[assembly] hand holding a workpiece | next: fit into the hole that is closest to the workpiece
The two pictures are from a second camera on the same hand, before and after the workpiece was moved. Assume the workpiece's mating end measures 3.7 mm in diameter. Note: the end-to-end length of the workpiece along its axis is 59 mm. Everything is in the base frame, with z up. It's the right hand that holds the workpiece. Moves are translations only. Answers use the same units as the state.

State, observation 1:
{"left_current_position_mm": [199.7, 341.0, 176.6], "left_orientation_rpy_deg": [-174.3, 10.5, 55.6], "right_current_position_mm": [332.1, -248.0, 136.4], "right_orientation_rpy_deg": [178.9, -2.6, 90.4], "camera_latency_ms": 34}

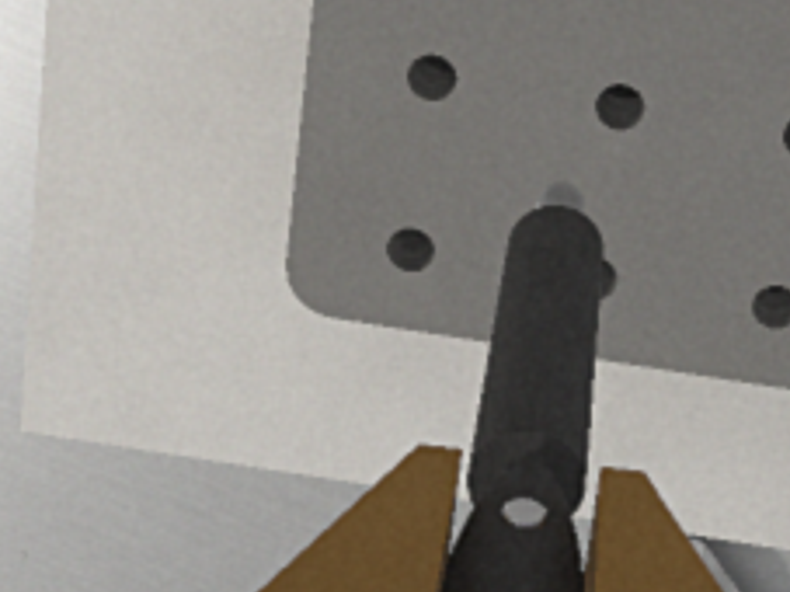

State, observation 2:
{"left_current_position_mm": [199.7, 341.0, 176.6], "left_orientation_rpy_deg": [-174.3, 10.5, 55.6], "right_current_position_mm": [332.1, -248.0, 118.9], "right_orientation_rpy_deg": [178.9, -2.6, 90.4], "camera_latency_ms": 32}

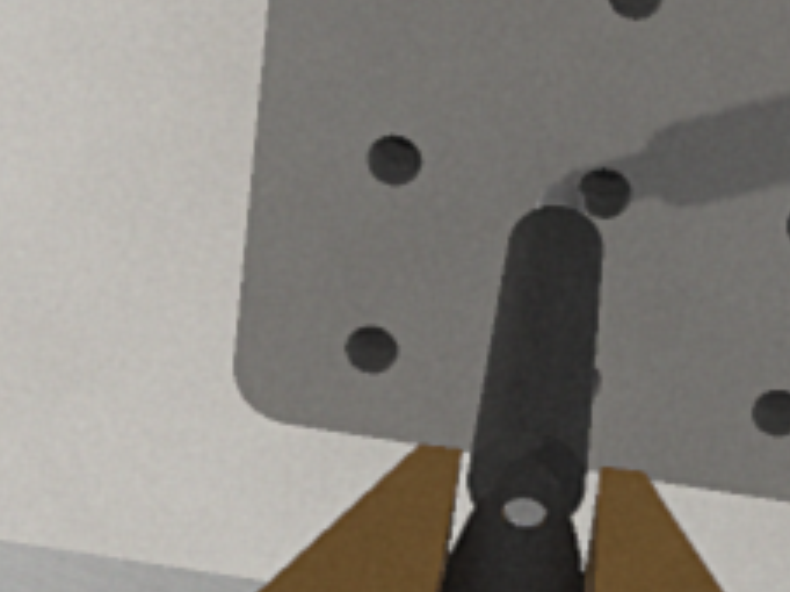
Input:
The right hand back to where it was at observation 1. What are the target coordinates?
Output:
[332.1, -248.0, 136.4]

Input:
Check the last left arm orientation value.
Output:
[-174.3, 10.5, 55.6]
